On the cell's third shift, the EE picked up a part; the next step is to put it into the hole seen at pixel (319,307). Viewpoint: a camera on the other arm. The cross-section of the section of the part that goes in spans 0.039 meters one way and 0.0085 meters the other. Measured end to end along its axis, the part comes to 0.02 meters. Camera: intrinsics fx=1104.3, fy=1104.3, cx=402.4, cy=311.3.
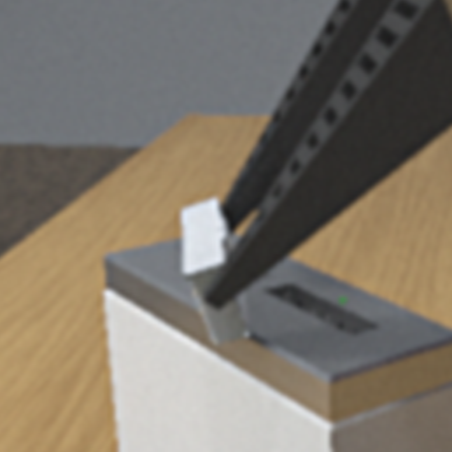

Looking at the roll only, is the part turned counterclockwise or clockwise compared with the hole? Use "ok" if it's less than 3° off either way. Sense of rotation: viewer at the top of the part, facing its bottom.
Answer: Clockwise

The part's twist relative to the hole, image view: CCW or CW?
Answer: CW

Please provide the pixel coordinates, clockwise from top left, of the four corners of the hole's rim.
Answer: x=261, y=290, x=290, y=282, x=382, y=326, x=352, y=335

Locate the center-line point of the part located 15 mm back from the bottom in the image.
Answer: x=208, y=251

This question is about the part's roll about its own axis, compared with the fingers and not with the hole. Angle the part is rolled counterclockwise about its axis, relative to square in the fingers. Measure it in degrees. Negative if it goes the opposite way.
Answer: -1

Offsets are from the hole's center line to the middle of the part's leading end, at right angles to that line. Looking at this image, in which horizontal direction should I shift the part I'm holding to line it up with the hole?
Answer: To the right.

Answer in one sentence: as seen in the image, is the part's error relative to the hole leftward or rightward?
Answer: Its error is leftward.

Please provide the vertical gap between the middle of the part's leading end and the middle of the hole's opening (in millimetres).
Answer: 3 mm

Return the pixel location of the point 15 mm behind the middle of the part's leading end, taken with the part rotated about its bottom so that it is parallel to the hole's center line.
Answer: x=226, y=246

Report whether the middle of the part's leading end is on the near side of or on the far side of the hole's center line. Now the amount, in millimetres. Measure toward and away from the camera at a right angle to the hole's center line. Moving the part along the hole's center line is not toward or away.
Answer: Can't tell exactly from this view: somewhere between 13 mm to the near side and 2 mm to the near side. I'd look again from closer, or from another side.

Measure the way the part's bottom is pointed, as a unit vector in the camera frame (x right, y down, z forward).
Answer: [0.26, 0.84, 0.47]

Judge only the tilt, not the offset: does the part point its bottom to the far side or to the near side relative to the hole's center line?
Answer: Far side

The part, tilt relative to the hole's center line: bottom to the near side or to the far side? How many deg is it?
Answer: Far side, 6°

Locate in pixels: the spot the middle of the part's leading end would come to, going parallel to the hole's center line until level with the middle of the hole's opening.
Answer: x=229, y=317

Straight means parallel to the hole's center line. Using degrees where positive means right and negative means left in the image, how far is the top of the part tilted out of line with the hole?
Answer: -16°

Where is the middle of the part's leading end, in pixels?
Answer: x=229, y=304

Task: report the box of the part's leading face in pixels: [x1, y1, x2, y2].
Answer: [210, 267, 250, 346]

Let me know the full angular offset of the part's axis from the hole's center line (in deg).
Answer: 17°
